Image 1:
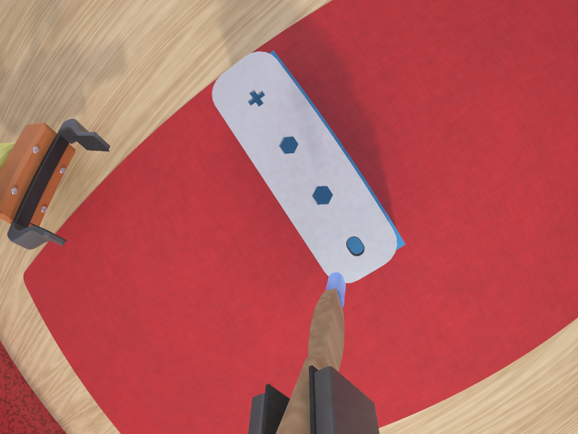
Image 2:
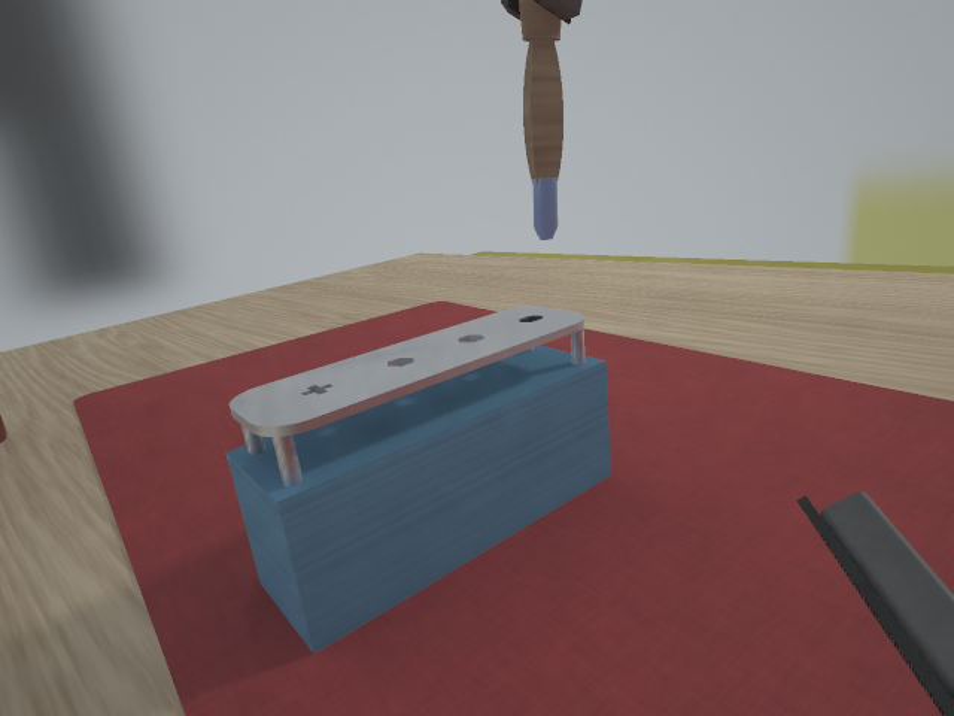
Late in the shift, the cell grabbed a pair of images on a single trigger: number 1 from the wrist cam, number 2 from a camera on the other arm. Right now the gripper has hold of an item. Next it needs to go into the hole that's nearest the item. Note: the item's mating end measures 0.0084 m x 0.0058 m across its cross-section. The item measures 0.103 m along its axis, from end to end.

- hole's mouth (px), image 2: (530, 318)
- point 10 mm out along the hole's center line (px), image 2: (528, 292)
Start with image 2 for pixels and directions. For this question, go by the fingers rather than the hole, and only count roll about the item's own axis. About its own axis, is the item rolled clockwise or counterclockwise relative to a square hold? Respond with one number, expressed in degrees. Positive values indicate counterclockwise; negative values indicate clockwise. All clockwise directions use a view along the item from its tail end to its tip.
-17.3
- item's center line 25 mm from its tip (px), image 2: (544, 162)
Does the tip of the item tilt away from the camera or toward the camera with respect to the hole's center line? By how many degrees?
1.2° toward
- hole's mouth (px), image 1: (355, 246)
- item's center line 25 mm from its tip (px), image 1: (332, 307)
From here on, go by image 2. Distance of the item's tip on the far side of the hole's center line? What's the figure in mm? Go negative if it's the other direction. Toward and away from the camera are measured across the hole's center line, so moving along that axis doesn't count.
-4.9
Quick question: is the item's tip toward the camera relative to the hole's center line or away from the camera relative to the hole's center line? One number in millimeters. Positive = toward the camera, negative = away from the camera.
4.9
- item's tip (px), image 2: (546, 239)
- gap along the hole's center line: 28.8 mm
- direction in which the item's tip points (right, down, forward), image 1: [0.19, -0.20, 0.96]
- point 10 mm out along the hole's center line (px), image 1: (355, 251)
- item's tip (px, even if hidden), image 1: (337, 278)
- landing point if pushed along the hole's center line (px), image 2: (552, 320)
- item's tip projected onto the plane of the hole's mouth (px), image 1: (341, 259)
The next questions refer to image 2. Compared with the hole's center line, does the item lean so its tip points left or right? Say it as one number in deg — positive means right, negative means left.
-2.8
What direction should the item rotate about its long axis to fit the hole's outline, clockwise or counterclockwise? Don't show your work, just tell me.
counterclockwise
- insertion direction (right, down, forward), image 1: [0.21, -0.15, 0.97]
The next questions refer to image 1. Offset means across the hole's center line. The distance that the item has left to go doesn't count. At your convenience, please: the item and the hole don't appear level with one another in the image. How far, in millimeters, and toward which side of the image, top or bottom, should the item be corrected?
Toward the top, 6.6 mm
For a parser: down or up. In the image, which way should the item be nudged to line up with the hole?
up
